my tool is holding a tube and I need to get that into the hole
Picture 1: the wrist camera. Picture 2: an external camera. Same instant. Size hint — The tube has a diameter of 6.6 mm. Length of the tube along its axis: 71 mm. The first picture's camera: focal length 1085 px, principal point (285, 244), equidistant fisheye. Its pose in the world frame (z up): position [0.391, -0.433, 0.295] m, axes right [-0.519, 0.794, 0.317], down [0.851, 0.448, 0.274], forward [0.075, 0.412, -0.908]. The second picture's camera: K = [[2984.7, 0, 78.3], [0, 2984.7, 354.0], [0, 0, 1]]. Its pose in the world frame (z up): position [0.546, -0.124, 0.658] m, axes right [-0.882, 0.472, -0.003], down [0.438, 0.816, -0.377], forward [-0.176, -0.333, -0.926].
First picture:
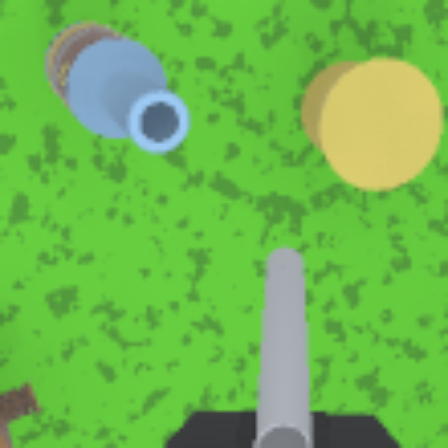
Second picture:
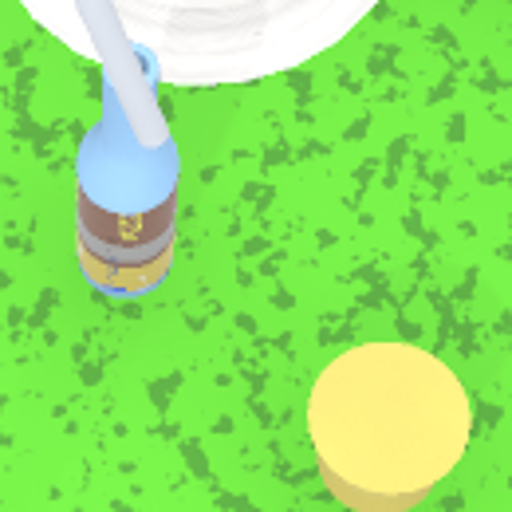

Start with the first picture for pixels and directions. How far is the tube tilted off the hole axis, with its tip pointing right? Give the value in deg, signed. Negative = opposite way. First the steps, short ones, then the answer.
Tip at (285, 265)
50 mm back along its center line: (284, 376)
If it were straight, that would be at (401, 371)
The difference has a component of 111.0 px left
At about 6.95 px/mm, that's 111.0 / 6.95 = 16.0 mm
Its rear end leans asin(16.0 / 50) = 19° that way, so its tip points right
Final answer: 19
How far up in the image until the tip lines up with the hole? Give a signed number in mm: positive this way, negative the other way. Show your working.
Tip at (285, 265), hole at (159, 122)
Gap along the axis ≈ 24.2 mm
Pushed straight in, it lands at (246, 229)
Its miss has a component of 113.9 px down in the image
Scale that way ≈ 5.04 px/mm
Offset = 113.9 / 5.04 = 22.6 mm
Final answer: 22.6
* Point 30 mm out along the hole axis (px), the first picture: (197, 153)
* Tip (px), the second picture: (153, 134)
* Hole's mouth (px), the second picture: (130, 66)
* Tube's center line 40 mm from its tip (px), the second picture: (98, 14)
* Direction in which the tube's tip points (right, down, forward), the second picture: [0.28, 0.51, 0.82]
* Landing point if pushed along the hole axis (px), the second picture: (151, 186)
